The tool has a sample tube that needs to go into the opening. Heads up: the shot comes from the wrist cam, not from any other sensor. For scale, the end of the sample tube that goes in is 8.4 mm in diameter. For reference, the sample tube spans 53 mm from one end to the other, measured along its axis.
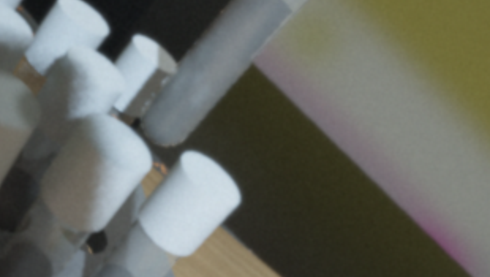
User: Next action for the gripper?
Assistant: It's lined up and straight, so guide it straight in.
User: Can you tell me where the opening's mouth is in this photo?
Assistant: (83, 230)
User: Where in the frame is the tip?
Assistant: (152, 137)
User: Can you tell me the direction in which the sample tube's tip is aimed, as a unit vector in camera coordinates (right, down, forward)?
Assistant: [-0.69, 0.70, 0.20]
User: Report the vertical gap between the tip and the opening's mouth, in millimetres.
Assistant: 23
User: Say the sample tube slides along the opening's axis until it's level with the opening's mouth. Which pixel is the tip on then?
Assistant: (80, 230)
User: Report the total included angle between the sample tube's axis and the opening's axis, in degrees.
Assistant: 0
